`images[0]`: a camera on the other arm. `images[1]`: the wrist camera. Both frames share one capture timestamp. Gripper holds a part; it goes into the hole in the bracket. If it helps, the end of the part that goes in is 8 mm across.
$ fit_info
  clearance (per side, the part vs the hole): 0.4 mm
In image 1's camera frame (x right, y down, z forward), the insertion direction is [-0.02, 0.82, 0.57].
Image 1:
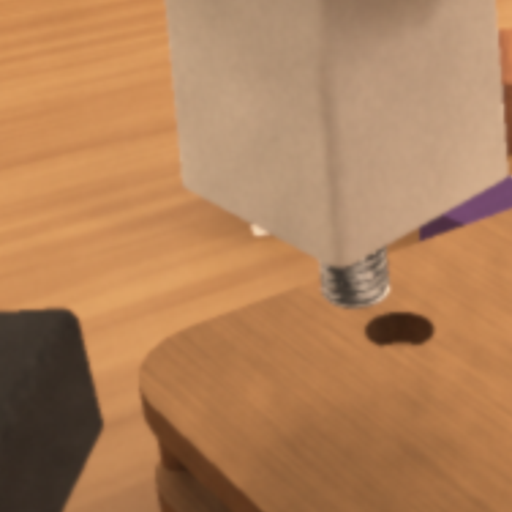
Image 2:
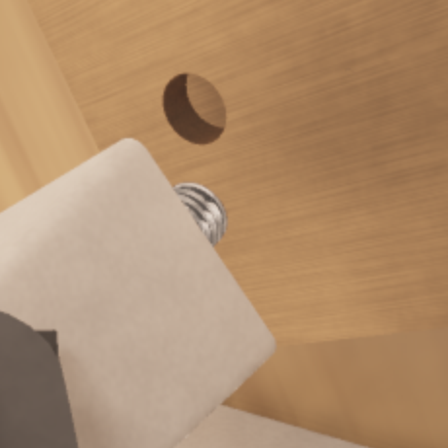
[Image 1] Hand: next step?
Tilt the part's rear end 4° away from the camera, pivoting on its tip. Shift the part 5.0 mm right and 8.3 mm away from the camera. Then slide it straight in.
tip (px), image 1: [355, 291]
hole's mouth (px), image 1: [399, 329]
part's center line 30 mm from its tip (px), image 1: [334, 40]
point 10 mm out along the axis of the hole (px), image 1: [397, 259]
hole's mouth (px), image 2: [193, 109]
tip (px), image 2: [197, 211]
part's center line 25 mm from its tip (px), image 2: [67, 336]
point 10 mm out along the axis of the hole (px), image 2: [141, 146]
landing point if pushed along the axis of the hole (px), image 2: [251, 170]
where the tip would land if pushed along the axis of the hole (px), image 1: [359, 368]
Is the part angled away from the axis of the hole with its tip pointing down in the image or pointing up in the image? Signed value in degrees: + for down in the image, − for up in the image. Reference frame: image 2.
-4
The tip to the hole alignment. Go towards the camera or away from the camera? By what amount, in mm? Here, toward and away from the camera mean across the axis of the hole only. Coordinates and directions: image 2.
away, 1.6 mm
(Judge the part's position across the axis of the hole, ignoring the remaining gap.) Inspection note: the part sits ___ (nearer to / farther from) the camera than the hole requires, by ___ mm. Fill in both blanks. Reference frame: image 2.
Nearer to, 1.6 mm
